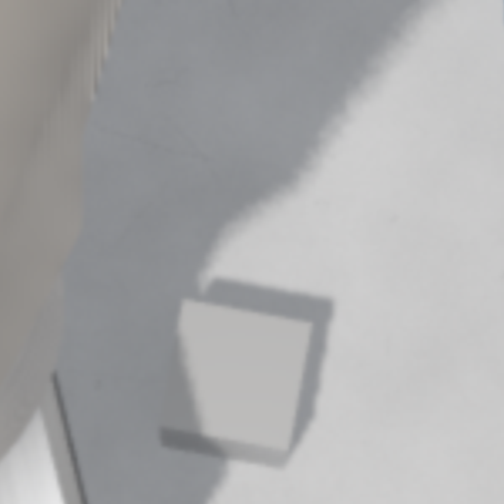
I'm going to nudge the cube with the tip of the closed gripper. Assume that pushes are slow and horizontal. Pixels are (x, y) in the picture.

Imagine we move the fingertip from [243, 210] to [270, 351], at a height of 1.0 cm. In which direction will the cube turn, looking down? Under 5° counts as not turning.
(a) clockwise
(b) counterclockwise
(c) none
a
